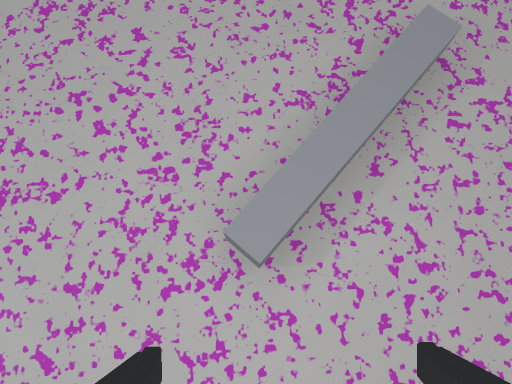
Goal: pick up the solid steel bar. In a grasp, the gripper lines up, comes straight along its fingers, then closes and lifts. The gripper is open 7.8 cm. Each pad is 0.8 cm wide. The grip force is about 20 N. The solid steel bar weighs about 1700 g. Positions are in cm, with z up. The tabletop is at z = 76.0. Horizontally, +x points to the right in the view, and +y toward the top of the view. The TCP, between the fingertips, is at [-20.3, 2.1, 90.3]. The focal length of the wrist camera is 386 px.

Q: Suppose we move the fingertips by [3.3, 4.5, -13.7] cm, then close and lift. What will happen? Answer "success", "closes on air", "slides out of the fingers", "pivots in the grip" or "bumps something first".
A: bumps something first

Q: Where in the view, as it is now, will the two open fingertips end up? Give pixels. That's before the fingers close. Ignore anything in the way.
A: [261, 264] and [376, 262]

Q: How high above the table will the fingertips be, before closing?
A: 0.7 cm

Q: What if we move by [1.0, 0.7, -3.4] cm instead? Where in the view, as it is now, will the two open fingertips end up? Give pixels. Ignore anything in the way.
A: [207, 332] and [404, 329]

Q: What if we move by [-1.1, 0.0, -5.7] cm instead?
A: [166, 346] and [340, 343]
